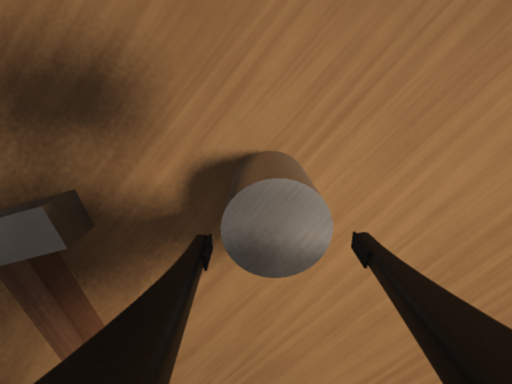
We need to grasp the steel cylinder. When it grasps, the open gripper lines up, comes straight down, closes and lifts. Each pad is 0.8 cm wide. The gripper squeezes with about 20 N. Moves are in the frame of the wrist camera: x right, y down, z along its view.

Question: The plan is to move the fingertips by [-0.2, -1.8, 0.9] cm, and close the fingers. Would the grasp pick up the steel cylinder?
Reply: Yes.

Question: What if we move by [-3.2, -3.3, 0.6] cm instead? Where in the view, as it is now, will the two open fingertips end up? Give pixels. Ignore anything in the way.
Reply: [141, 163] and [272, 161]

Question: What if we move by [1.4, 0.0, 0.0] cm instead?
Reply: [244, 242] and [384, 240]

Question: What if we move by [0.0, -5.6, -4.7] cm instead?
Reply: [179, 41] and [424, 36]

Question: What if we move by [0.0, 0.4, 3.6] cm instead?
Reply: [222, 235] and [327, 234]
